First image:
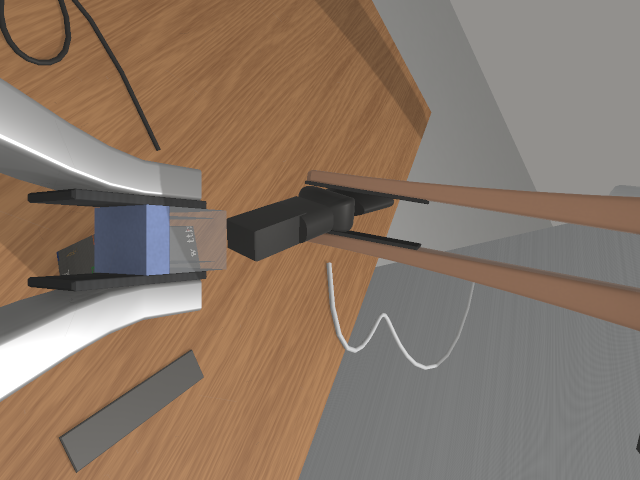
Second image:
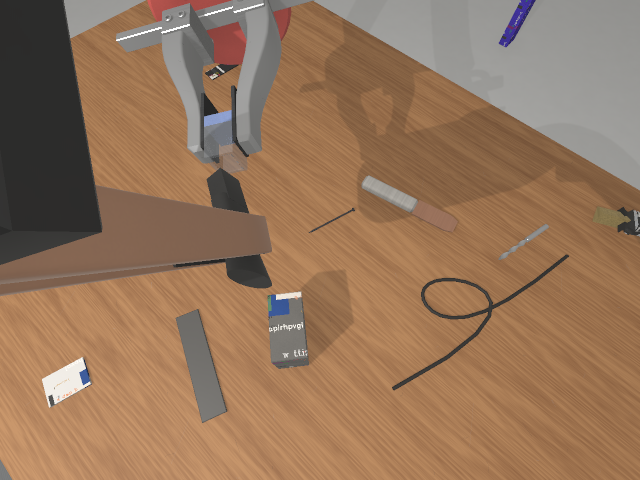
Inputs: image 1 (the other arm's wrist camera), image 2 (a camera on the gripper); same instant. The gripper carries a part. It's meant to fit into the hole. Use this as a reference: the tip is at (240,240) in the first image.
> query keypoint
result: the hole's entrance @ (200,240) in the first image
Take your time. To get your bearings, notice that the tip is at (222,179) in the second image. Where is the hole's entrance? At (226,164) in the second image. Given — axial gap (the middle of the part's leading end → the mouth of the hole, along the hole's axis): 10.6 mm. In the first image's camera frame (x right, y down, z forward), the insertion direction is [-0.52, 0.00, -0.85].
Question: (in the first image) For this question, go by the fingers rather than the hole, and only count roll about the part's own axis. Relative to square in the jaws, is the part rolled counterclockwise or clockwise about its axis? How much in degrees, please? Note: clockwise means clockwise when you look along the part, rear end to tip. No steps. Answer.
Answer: Counterclockwise, 6.8°
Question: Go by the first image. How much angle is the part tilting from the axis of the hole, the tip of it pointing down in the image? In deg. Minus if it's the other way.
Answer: +16.8
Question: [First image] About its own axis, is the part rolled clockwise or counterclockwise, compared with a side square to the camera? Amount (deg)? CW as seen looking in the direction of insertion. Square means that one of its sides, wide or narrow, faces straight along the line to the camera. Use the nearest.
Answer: Counterclockwise, 30.5°
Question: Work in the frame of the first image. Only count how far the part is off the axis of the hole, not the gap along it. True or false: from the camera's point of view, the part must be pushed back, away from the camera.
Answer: True
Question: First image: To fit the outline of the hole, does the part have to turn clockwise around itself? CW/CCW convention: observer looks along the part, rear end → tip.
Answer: Yes
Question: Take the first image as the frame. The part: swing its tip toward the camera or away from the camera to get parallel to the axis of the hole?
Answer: Toward
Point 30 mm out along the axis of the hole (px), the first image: (271,240)
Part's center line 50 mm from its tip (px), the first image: (352,198)
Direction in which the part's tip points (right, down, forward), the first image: [-0.66, 0.29, -0.69]
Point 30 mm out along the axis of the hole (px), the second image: (227,219)
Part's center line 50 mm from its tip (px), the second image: (246,264)
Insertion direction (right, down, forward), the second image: [-0.11, -0.94, 0.32]
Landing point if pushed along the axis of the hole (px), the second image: (222,159)
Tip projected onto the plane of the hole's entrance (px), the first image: (212,240)
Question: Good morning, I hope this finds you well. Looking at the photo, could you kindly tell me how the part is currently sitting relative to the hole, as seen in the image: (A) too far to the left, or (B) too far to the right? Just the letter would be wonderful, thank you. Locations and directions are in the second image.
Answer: A
